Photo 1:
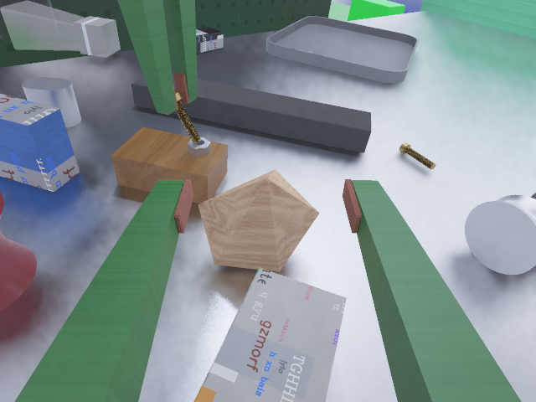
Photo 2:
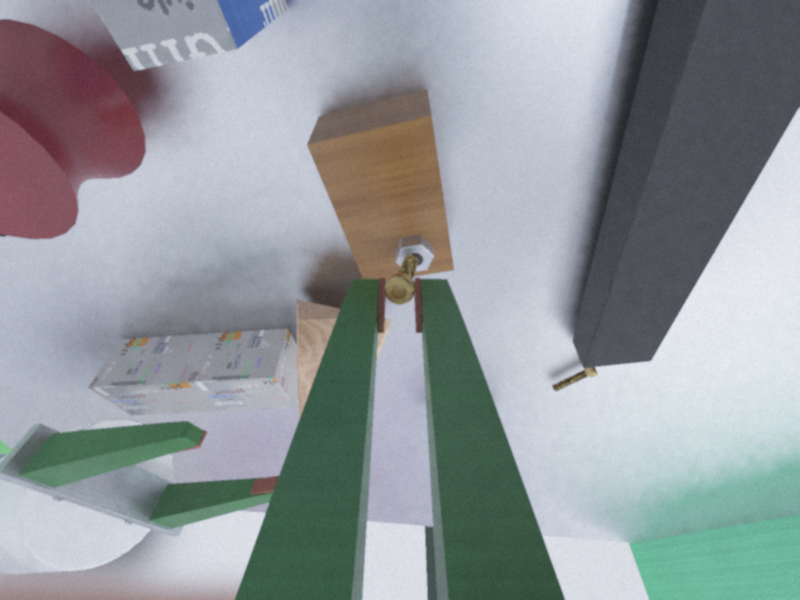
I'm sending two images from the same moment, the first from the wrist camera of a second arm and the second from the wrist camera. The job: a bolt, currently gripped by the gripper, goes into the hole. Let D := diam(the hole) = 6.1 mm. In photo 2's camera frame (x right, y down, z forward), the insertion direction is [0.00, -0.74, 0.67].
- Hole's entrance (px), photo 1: (199, 142)
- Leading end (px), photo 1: (197, 141)
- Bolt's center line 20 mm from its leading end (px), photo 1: (179, 108)
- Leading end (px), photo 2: (411, 261)
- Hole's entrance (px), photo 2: (414, 259)
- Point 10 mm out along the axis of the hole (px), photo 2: (415, 280)
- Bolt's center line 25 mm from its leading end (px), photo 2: (400, 287)
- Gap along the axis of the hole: 1.2 mm
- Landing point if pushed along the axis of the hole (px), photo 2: (410, 259)
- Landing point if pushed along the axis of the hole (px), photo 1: (197, 143)
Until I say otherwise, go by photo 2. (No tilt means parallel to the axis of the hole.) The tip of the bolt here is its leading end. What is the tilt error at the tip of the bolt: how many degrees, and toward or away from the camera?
26° away from the camera
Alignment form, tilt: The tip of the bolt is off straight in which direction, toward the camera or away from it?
The tip is off straight by 26° away from the camera.
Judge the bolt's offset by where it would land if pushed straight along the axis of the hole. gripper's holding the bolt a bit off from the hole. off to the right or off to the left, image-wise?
to the left
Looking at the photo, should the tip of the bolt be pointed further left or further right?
It should be pointed further left.
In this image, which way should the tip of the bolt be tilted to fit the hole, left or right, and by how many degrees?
Left, 7 degrees
